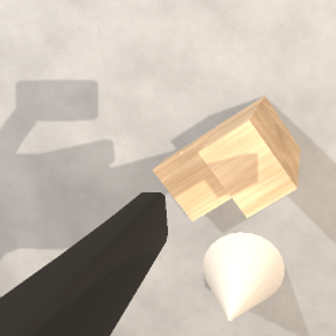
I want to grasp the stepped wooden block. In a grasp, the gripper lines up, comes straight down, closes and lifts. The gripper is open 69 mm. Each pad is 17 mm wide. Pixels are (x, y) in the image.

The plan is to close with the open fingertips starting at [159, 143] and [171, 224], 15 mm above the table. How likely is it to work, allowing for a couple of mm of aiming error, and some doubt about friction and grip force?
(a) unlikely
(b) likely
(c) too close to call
a
